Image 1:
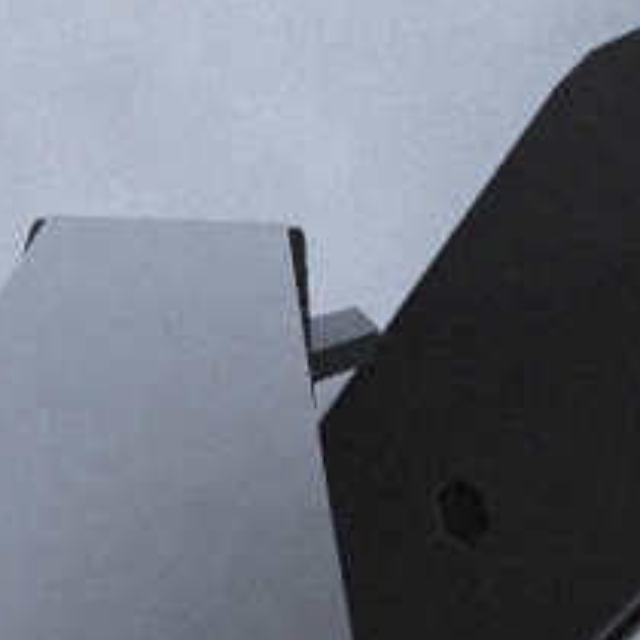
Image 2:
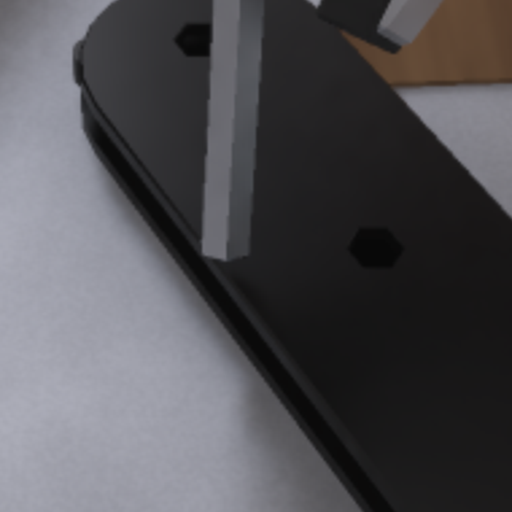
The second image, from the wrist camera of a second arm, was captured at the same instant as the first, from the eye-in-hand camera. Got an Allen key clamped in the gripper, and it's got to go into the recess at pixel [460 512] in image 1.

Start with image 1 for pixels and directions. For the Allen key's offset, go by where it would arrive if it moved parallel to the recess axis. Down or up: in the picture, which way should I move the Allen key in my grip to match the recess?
down

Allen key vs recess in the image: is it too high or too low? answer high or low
high

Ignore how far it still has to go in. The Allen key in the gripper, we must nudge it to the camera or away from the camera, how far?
To the camera, 2.7 mm.

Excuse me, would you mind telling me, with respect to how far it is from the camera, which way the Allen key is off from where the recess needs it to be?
Too far from the camera

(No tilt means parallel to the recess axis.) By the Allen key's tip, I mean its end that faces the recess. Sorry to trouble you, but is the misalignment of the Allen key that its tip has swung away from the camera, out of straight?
Yes

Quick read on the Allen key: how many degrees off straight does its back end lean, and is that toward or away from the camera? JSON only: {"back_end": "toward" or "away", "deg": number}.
{"back_end": "toward", "deg": 26.2}

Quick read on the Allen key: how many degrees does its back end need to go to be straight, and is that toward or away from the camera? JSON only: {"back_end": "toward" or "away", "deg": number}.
{"back_end": "away", "deg": 26.2}
